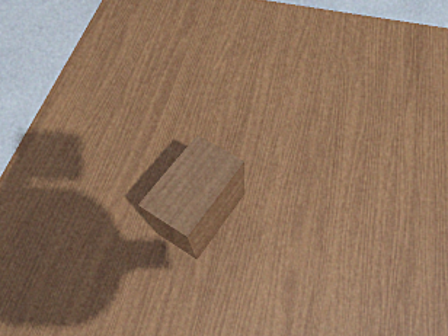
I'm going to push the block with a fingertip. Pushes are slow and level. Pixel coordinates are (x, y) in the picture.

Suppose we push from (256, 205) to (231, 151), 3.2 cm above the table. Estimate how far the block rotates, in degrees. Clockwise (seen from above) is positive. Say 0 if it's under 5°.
-29
